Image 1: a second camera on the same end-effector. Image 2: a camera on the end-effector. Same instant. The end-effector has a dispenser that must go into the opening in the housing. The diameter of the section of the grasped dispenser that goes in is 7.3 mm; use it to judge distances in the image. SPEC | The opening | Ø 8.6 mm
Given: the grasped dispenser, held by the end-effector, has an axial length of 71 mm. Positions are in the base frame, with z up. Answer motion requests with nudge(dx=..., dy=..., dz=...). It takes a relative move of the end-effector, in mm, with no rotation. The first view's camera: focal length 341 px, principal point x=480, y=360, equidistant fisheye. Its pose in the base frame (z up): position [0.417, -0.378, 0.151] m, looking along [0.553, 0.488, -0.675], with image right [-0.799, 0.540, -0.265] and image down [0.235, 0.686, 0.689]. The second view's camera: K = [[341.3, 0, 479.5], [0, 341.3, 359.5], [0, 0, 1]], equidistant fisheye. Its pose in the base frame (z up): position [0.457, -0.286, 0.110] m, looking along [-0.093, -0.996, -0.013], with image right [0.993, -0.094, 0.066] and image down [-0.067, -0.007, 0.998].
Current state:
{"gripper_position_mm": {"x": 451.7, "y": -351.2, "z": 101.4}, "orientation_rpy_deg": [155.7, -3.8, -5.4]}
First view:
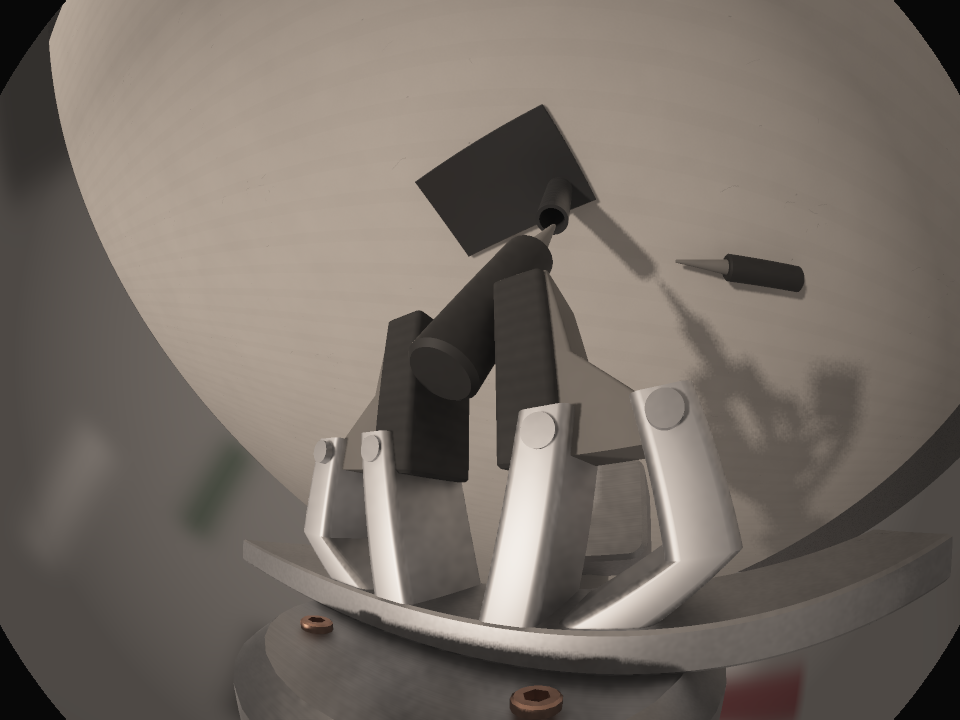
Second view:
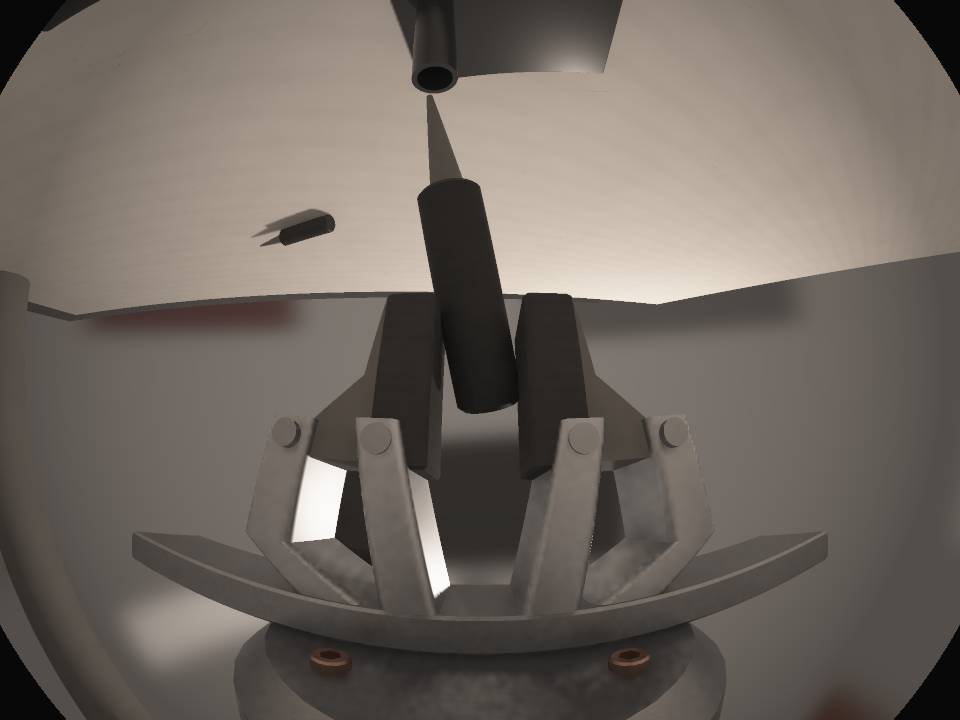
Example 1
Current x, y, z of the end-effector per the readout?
{"x": 451.7, "y": -351.2, "z": 101.4}
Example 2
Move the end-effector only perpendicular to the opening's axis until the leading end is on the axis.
nudge(dx=1.2, dy=-0.1, dz=0.0)
